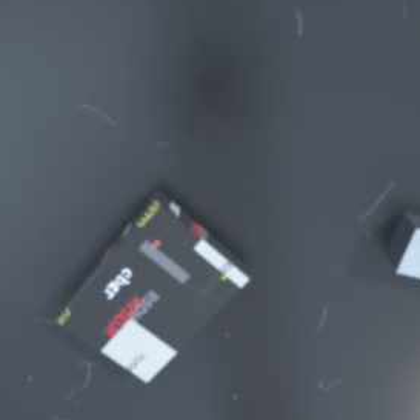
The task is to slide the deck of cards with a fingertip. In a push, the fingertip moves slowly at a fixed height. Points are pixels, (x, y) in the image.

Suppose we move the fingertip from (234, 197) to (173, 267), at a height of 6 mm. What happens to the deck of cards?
It slides along with almost no turn.
